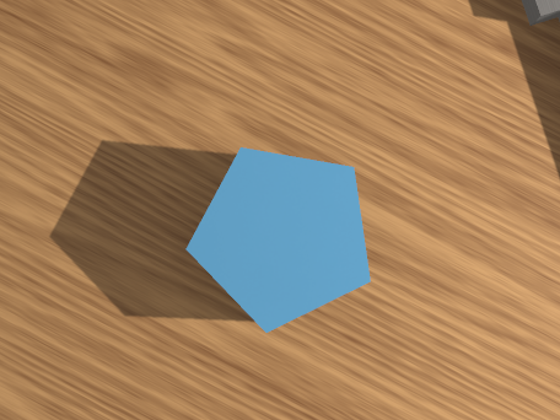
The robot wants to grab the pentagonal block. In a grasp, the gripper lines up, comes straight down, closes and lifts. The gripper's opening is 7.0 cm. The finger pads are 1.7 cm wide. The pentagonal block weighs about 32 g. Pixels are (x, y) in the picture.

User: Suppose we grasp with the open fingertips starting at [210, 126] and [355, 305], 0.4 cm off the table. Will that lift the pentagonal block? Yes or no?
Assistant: Yes
